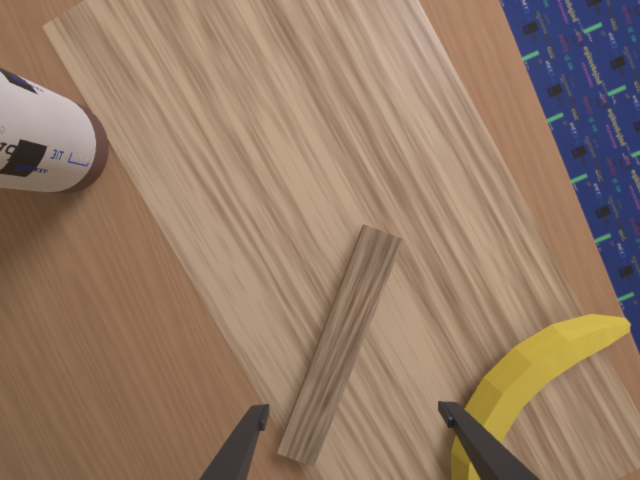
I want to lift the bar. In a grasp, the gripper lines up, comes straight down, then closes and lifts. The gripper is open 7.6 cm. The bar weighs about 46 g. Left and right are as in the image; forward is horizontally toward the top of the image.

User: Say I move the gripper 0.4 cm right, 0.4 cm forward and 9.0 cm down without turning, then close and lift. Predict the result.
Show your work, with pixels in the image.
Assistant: Open fingertips: [296, 335] and [404, 333]
Their height above the table: 1.8 cm
Way in: clear.
Between the pads: nothing. They close 0.3 cm short of it.
Answer: The fingers miss it, and close on air.

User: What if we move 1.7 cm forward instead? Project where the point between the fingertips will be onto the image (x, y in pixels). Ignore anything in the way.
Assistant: [353, 370]

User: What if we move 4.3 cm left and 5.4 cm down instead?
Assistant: [275, 359]
